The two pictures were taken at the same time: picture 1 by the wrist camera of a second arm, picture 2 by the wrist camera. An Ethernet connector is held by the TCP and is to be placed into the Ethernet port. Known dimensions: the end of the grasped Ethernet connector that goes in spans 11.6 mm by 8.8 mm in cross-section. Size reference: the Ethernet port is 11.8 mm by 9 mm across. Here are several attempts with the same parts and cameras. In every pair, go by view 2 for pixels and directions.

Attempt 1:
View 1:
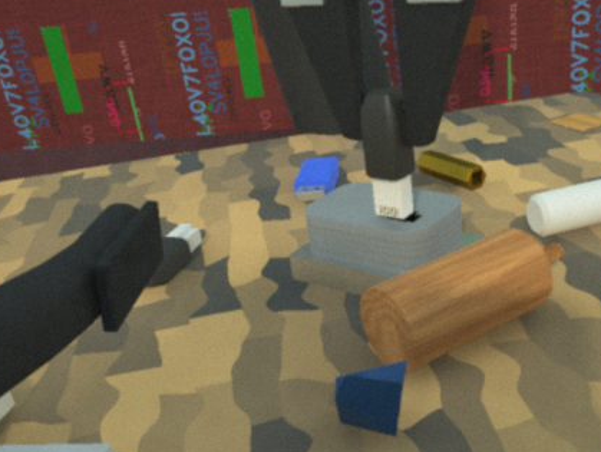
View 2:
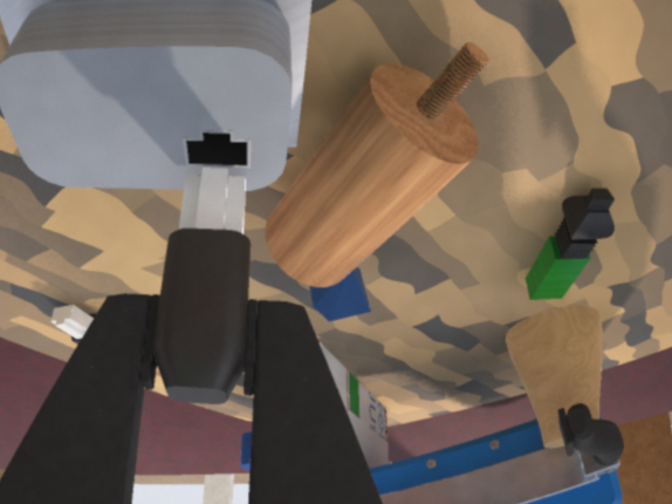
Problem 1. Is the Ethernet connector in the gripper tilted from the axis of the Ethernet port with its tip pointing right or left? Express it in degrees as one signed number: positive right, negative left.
0
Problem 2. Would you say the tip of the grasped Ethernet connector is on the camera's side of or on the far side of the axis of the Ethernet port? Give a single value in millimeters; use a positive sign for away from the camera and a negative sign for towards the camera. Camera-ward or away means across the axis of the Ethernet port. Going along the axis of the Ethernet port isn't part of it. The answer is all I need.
6
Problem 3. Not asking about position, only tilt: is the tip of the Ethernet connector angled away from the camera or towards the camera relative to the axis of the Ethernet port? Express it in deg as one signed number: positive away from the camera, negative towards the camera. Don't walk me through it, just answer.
0

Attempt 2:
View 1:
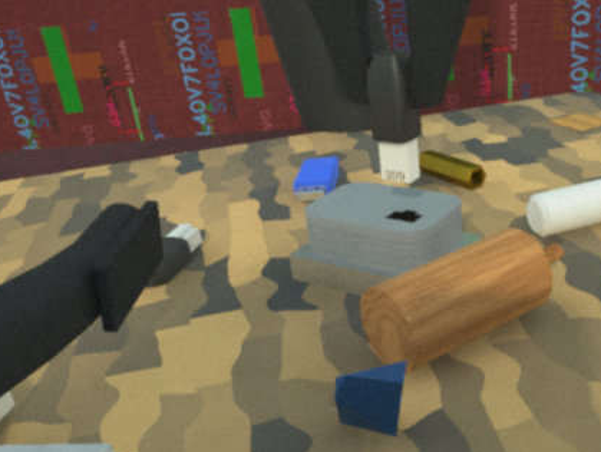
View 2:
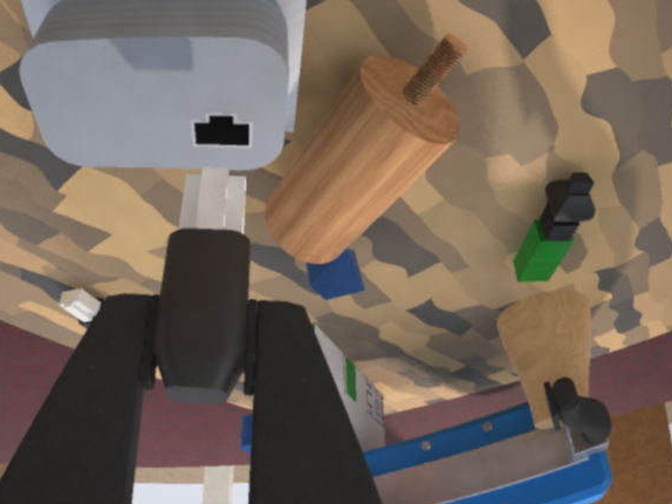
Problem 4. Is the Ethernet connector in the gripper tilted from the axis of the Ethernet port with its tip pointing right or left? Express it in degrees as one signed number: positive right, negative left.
0
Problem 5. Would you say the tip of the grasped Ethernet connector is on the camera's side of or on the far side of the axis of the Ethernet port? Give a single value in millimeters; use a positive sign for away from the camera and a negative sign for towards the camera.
0
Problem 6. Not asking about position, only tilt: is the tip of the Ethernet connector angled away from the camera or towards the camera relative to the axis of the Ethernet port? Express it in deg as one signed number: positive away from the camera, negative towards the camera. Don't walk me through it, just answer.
0
